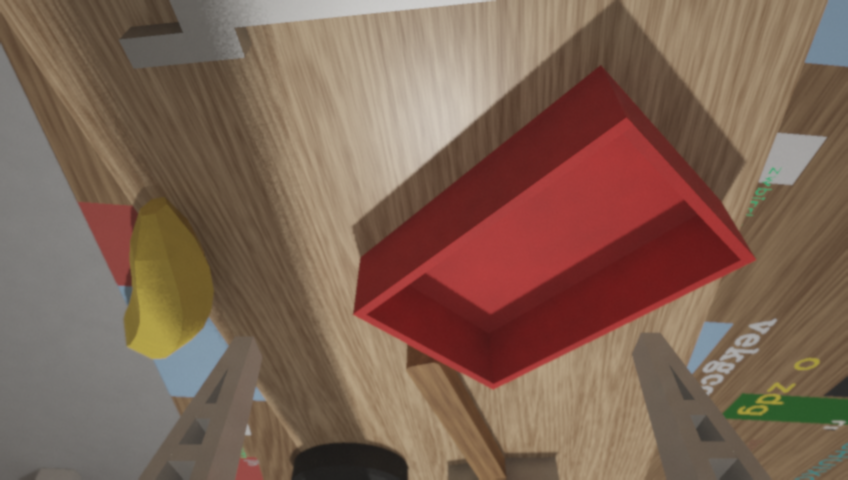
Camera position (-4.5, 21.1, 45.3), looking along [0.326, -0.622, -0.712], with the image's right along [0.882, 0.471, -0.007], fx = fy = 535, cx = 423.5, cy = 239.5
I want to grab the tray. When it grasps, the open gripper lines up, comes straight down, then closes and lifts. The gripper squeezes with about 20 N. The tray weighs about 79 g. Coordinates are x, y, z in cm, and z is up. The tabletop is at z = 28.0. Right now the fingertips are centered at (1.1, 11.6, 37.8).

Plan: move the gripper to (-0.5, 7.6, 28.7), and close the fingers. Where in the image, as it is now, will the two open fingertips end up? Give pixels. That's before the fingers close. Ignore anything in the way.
(242, 195) and (472, 191)

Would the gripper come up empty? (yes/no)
yes

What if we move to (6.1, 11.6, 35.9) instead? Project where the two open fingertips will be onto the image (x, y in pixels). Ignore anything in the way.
(433, 339) and (744, 336)

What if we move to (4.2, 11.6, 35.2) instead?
(376, 302) and (689, 299)

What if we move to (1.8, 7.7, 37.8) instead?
(245, 418) and (560, 416)

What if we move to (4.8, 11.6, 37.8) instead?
(390, 384) and (739, 381)

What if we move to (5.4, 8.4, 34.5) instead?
(372, 348) and (637, 345)

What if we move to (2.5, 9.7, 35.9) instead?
(298, 337) and (608, 334)

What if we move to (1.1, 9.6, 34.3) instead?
(265, 285) and (561, 282)
